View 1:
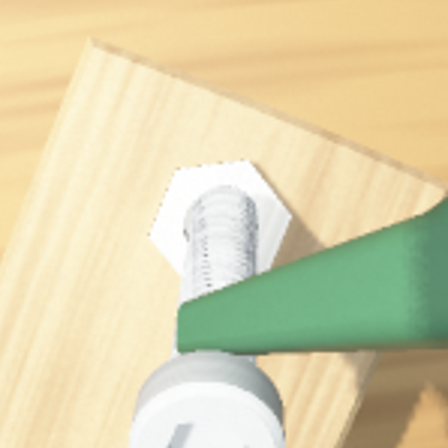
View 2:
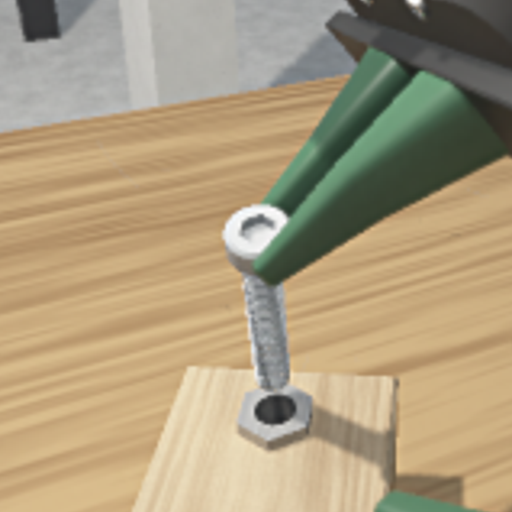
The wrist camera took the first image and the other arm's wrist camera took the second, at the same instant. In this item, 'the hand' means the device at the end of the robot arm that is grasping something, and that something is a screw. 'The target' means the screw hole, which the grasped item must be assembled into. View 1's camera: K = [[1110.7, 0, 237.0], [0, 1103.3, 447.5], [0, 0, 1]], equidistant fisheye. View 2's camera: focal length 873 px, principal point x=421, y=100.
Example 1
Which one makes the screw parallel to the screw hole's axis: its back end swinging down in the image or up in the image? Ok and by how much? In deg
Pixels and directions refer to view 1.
Up, 18 degrees

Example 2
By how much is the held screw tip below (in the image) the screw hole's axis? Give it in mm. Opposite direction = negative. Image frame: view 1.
-2.0

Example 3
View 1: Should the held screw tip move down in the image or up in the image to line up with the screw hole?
Down

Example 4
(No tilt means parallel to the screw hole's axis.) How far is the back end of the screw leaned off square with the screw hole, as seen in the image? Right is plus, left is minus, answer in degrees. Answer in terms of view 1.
-5°
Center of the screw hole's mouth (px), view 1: x=220, y=226
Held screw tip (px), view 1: x=224, y=214
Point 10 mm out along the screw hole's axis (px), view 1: x=224, y=231
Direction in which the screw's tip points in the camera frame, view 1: [0.02, -0.54, 0.84]
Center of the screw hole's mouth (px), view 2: x=275, y=409
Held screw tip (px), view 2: x=273, y=376
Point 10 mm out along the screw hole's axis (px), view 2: x=273, y=375
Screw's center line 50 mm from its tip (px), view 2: x=259, y=240
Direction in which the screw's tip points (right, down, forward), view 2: [-0.06, 0.72, 0.69]
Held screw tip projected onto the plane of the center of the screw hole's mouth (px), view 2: x=274, y=403
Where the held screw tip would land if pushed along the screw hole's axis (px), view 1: x=221, y=210
